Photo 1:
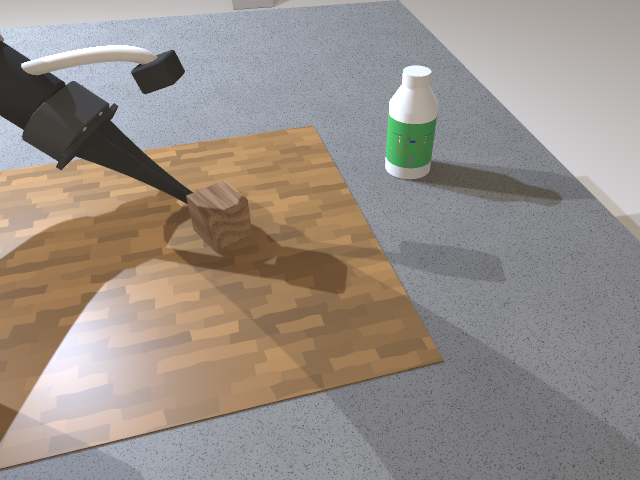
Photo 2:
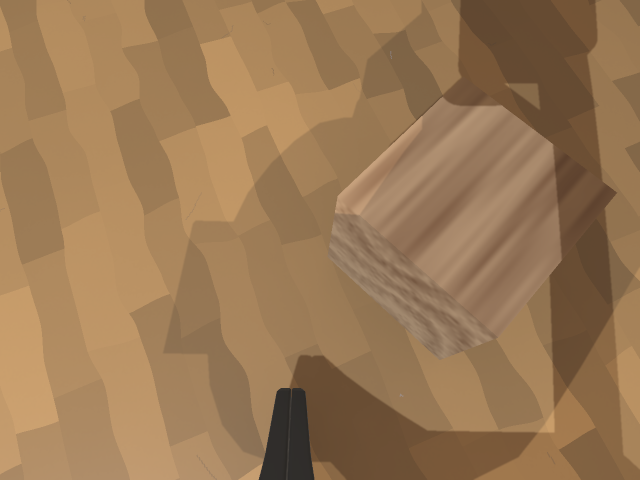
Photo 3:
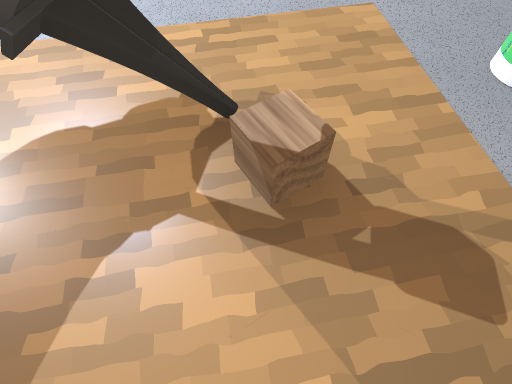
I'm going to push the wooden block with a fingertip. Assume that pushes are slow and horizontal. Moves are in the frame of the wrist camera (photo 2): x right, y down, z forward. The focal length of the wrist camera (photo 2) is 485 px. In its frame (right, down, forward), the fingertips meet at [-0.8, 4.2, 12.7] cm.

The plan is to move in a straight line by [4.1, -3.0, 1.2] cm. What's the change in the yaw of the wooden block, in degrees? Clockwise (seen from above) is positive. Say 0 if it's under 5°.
-16

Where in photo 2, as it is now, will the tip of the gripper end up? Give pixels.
[436, 281]

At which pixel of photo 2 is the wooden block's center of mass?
[450, 229]

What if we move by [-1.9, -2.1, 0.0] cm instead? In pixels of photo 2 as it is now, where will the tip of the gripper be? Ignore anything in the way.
[217, 319]

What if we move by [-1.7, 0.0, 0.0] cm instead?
[227, 400]
